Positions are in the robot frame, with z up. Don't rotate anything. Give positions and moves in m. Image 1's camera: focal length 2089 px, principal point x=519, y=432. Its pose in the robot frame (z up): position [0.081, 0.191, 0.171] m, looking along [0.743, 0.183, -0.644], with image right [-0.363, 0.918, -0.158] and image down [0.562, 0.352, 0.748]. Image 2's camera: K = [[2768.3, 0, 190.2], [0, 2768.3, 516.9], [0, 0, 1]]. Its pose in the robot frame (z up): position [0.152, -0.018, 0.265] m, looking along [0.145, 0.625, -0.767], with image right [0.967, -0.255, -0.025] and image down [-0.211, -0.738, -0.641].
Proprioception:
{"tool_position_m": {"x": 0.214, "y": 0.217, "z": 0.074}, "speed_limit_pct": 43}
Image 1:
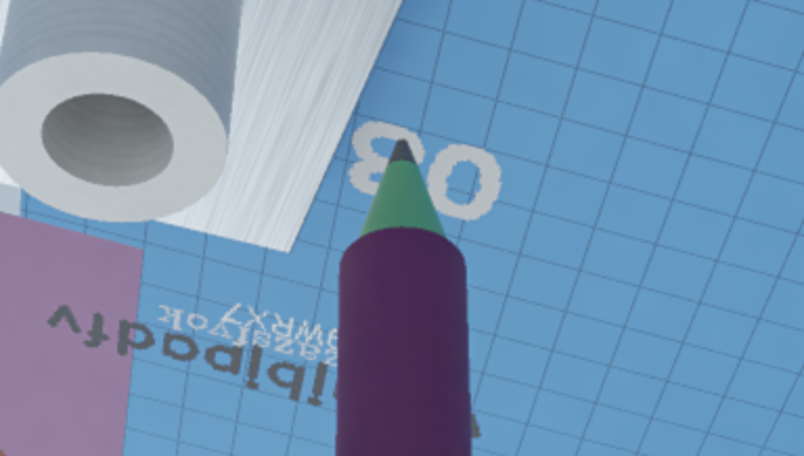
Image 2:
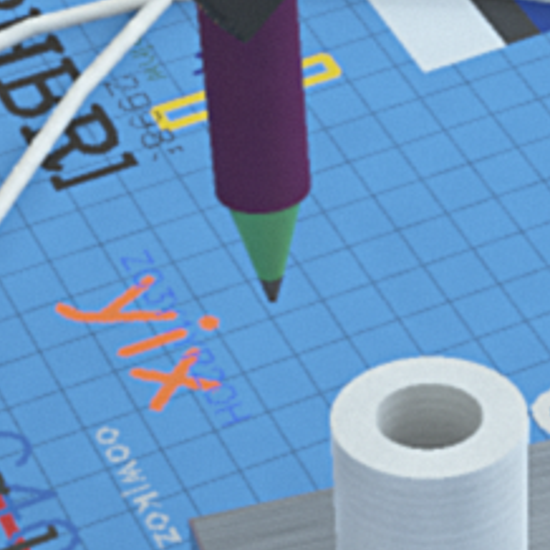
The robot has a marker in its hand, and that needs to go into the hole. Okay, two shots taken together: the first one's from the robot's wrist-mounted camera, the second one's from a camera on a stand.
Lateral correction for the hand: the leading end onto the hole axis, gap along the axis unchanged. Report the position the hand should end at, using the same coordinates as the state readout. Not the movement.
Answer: {"x": 0.225, "y": 0.192, "z": 0.079}
